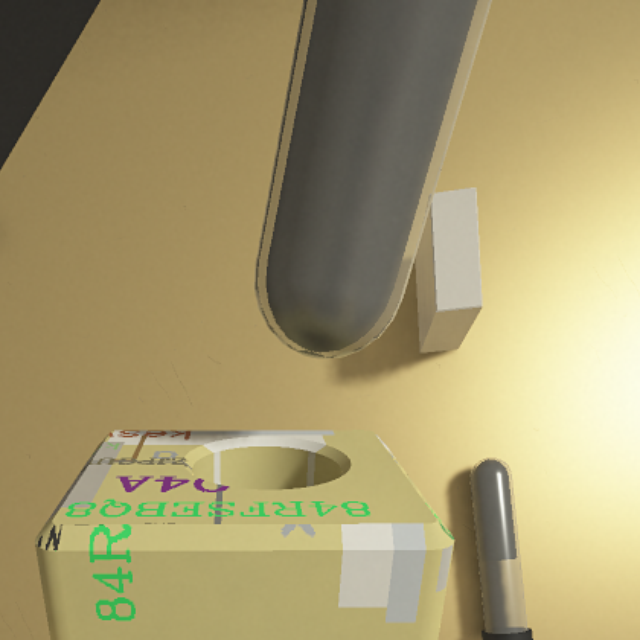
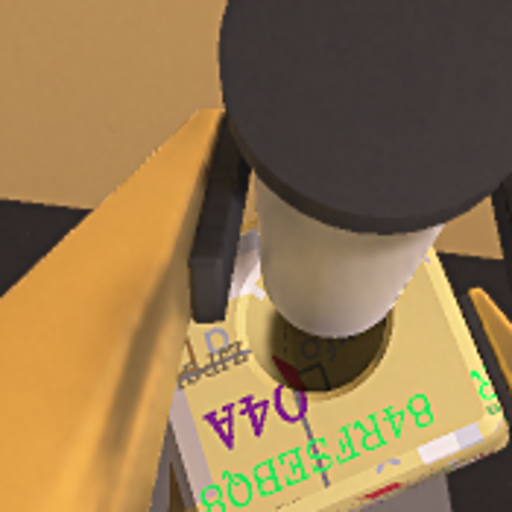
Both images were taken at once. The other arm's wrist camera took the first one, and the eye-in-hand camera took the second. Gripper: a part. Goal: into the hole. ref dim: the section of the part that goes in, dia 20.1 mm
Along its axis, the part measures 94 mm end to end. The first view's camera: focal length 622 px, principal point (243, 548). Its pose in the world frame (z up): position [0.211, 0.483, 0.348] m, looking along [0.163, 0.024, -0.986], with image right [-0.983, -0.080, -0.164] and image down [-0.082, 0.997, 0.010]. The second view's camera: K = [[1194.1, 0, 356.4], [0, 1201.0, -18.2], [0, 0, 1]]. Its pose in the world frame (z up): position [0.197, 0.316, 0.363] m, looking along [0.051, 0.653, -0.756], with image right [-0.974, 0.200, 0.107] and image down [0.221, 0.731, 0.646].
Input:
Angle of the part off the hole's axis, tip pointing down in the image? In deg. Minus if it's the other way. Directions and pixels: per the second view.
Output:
0
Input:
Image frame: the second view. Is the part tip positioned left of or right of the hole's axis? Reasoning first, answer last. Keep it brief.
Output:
Tip at (330, 273), hole at (313, 316)
Gap along the axis ≈ 14.8 mm
Pushed straight in, it lands at (345, 289)
Its miss has a component of 31.3 px right
Scale that way ≈ 6.38 px/mm
Offset = 31.3 / 6.38 = 4.9 mm
=> Right
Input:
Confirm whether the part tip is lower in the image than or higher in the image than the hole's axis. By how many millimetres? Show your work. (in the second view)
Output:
Tip at (330, 273), hole at (313, 316)
Gap along the axis ≈ 14.8 mm
Pushed straight in, it lands at (345, 289)
Its miss has a component of 27.2 px up in the image
Scale that way ≈ 6.65 px/mm
Offset = 27.2 / 6.65 = 4.1 mm
=> Higher, 4.1 mm
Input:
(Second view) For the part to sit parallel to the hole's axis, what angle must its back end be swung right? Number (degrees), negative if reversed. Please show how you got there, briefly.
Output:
Tip at (330, 273)
50 mm back along its center line: (350, 193)
If it were straight, that would be at (257, 195)
The difference has a component of 92.0 px right
At about 9.32 px/mm, that's 92.0 / 9.32 = 9.9 mm
Its back end leans asin(9.9 / 50) = 11° that way, so its tip points left
=> -11
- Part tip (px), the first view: (311, 354)
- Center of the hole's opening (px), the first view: (266, 459)
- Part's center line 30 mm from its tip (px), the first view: (373, 96)
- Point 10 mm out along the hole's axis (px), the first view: (268, 391)
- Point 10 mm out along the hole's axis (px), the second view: (302, 307)
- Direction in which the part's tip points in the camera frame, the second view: [-0.06, 0.39, 0.92]
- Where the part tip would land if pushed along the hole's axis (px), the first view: (306, 455)
